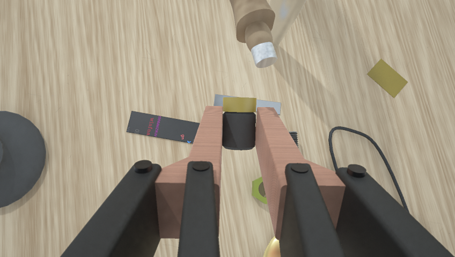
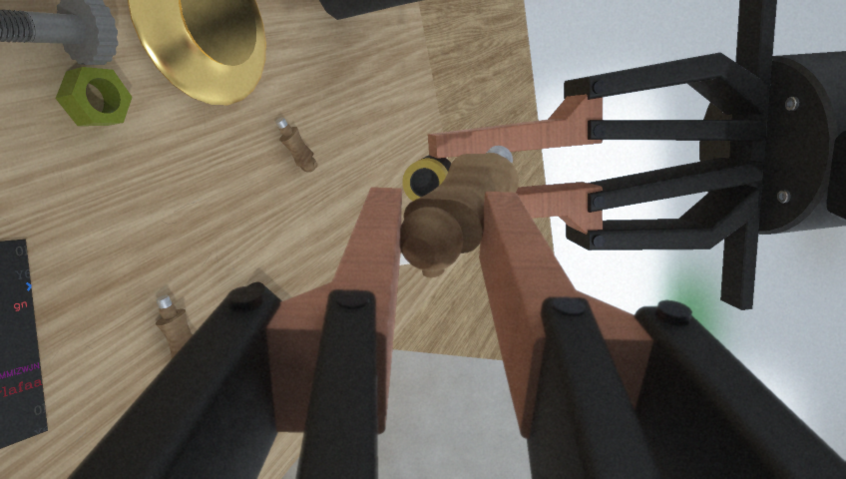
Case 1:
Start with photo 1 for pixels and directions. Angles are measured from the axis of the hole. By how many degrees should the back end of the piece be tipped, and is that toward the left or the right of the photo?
18°, toward the right.
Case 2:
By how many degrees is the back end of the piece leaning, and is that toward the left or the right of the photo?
18°, toward the left.
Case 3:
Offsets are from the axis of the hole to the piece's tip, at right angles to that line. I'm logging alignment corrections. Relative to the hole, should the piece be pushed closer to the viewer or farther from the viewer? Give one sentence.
It should be pushed farther from the viewer.
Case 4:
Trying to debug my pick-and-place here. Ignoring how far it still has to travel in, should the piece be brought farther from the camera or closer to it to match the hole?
Farther
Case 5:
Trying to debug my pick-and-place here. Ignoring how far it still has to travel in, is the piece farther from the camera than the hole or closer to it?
Closer
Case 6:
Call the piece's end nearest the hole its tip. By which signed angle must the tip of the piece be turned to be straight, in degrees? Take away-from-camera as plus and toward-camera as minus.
+16°
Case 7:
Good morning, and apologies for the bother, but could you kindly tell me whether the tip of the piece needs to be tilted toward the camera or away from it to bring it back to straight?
Away
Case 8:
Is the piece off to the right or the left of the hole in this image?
The right
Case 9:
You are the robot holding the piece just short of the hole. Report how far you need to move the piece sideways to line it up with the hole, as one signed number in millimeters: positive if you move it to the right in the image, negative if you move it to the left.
-11 mm
